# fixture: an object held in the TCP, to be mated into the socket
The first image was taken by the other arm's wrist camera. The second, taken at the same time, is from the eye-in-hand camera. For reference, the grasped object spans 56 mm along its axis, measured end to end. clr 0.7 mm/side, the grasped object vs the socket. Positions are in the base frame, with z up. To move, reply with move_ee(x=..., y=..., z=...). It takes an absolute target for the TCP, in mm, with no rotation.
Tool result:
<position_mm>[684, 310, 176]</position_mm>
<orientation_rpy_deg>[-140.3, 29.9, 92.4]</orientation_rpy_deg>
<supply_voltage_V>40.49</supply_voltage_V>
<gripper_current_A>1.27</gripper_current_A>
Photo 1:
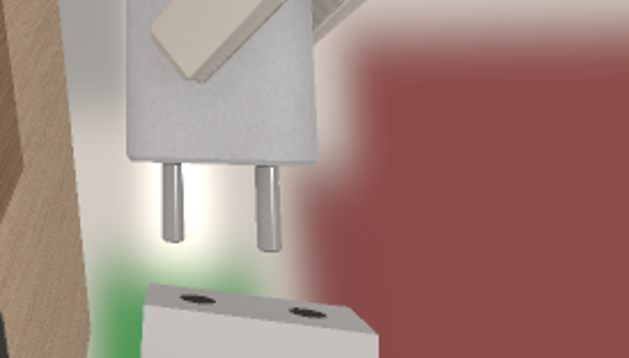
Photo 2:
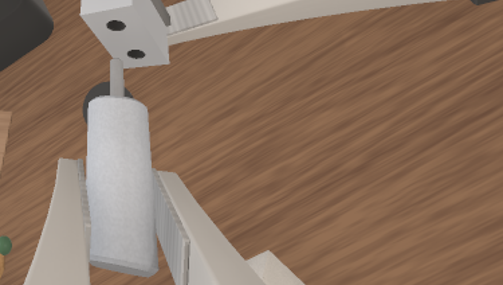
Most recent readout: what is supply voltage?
40.49 V
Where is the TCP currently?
[684, 310, 176]
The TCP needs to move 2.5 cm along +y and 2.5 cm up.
move_ee(x=684, y=335, z=201)
